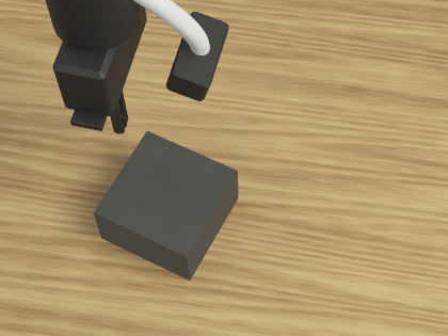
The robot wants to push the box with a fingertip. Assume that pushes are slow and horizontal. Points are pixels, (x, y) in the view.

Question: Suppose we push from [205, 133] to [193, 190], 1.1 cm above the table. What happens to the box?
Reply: It slides, and turns clockwise by about 10° (seen from above).
